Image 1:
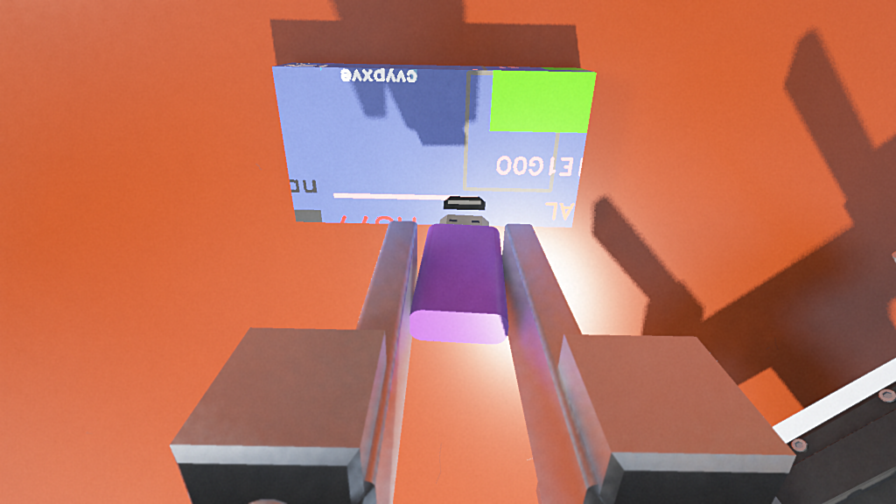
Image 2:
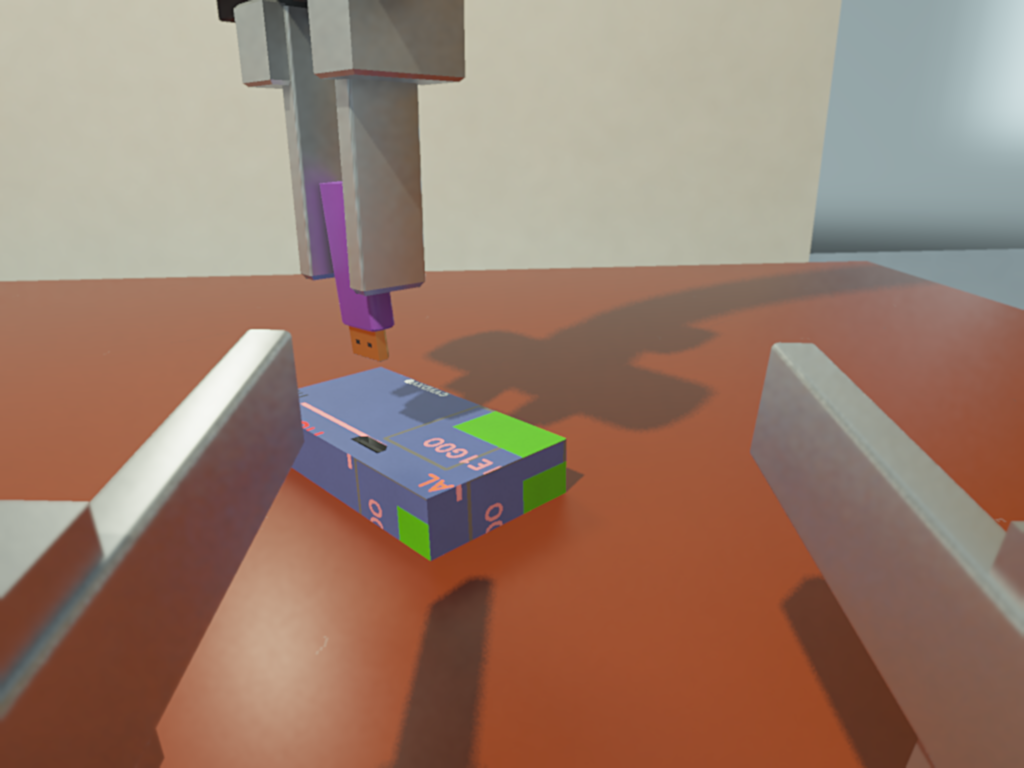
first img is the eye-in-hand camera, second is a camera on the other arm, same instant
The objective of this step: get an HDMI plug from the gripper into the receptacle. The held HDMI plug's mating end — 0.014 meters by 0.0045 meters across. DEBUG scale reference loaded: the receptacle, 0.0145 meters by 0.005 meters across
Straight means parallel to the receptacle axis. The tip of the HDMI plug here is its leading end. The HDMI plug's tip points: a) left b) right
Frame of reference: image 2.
b
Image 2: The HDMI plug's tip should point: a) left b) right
a
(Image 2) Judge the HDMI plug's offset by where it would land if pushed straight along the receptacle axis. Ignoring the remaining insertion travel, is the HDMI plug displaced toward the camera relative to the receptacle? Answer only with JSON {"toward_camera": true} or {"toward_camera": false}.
{"toward_camera": false}
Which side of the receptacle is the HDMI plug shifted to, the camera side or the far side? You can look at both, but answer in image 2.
The far side, 3 mm.
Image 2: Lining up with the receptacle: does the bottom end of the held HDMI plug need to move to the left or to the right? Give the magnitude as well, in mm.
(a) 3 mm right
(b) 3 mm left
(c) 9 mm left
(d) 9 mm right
b
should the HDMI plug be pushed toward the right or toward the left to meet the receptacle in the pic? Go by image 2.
toward the left
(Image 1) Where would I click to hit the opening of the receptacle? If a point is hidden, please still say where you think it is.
(464, 203)
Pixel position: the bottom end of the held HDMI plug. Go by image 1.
(464, 221)
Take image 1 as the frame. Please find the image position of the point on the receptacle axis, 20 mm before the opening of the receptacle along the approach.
(465, 226)
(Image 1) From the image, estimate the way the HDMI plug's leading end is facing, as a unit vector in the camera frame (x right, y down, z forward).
[0.06, -0.49, 0.87]
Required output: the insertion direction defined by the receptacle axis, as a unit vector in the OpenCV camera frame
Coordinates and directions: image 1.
[0.01, -0.45, 0.89]
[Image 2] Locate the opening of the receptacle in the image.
(370, 443)
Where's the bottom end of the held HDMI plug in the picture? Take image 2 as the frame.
(373, 356)
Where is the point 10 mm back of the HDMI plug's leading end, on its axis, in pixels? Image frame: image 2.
(367, 321)
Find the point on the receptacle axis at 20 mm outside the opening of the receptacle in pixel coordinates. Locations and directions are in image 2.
(364, 378)
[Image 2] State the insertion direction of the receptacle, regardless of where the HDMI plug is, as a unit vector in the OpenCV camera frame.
[0.02, 0.94, 0.33]
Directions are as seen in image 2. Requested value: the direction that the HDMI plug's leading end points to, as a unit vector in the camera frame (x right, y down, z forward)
[0.08, 0.94, 0.33]
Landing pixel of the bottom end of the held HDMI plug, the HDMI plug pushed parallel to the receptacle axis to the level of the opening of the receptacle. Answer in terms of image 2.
(380, 439)
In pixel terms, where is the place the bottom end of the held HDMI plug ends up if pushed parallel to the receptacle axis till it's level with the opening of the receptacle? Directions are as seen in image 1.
(462, 192)
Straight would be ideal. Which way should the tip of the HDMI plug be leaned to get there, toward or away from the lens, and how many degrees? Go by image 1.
Away from the lens, 2°
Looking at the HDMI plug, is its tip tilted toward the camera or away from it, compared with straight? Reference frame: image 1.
toward
